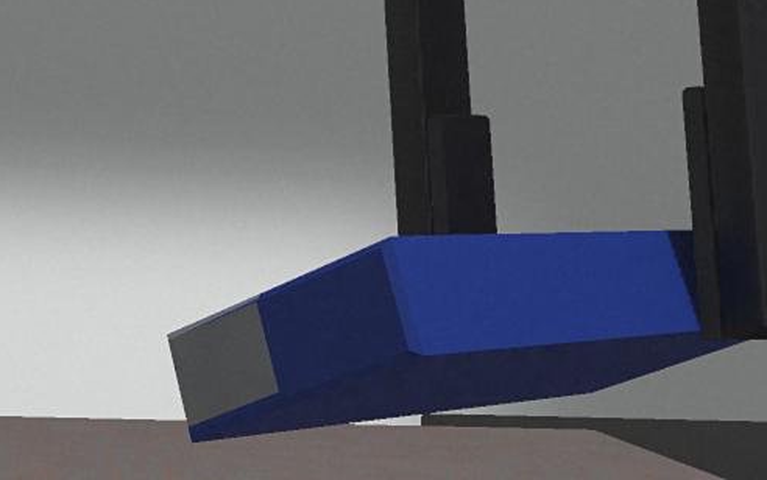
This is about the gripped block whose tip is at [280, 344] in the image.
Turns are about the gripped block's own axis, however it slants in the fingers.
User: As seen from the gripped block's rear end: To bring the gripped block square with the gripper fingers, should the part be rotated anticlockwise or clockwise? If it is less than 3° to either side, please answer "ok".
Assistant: anticlockwise
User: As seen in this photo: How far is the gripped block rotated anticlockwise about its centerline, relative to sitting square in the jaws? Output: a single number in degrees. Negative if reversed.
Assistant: 16
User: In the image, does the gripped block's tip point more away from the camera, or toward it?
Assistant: toward
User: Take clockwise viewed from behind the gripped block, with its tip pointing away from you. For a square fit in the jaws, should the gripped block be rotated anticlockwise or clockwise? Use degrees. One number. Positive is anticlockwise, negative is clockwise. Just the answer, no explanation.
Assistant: 16
